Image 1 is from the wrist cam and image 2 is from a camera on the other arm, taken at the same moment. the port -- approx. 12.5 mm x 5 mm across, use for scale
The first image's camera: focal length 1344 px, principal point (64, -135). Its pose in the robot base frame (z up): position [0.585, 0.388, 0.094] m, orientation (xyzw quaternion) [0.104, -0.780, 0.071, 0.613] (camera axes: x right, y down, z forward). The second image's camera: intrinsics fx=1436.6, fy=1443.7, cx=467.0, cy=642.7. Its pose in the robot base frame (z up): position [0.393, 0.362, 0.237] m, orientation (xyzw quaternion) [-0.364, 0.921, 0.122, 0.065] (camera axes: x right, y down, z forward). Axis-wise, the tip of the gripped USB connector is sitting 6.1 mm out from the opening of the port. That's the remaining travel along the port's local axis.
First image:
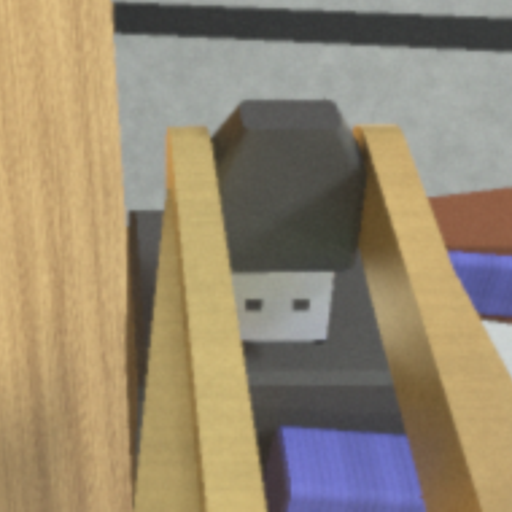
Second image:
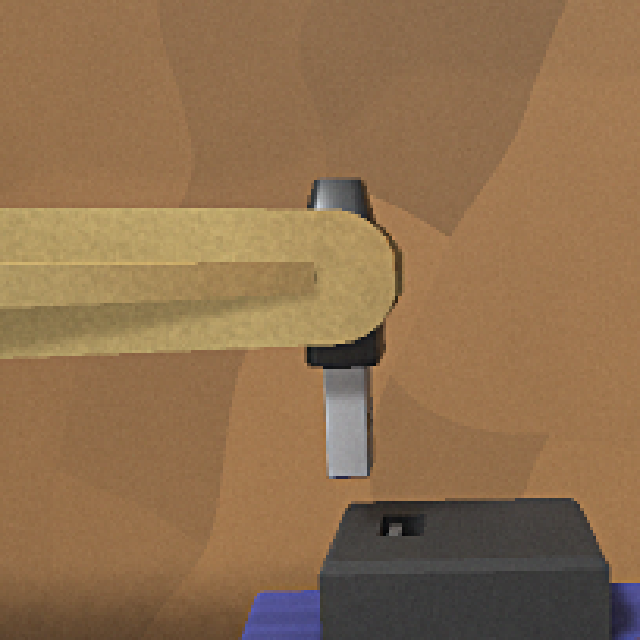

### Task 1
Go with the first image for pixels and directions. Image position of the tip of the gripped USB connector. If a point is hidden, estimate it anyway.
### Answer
(271, 326)
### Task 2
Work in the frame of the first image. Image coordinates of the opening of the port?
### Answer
(272, 327)
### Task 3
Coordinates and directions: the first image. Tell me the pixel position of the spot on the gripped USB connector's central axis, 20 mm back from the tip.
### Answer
(282, 193)
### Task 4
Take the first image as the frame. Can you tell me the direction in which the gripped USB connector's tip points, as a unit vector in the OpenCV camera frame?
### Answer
[0.01, 0.88, 0.48]
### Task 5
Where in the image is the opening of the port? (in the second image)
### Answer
(402, 525)
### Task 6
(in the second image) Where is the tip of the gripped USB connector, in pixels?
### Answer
(352, 470)
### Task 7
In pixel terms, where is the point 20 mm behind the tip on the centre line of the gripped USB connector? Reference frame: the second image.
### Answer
(344, 286)
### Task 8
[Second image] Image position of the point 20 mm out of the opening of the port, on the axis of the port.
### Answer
(396, 343)
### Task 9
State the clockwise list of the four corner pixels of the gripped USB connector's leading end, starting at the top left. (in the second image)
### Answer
(336, 463), (375, 462), (369, 478), (327, 479)
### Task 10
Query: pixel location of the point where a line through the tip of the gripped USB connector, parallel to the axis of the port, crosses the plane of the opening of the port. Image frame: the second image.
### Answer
(354, 524)
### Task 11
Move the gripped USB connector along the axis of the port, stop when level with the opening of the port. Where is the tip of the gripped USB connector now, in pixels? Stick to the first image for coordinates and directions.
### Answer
(268, 363)
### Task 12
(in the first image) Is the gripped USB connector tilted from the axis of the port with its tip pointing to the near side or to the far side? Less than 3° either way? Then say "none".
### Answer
none
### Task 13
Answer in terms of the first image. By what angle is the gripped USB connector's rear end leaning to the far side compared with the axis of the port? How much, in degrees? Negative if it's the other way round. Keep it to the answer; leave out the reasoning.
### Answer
0
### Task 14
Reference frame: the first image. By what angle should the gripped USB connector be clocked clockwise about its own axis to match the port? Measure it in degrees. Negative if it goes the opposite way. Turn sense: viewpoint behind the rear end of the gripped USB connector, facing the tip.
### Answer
0
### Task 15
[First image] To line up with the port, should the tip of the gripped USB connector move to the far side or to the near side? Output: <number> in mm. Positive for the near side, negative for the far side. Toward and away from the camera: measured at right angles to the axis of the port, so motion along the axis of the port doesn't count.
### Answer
-6
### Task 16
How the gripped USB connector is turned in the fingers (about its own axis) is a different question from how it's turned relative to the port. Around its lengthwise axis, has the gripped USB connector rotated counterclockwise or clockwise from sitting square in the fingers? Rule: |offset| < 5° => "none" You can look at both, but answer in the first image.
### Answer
none
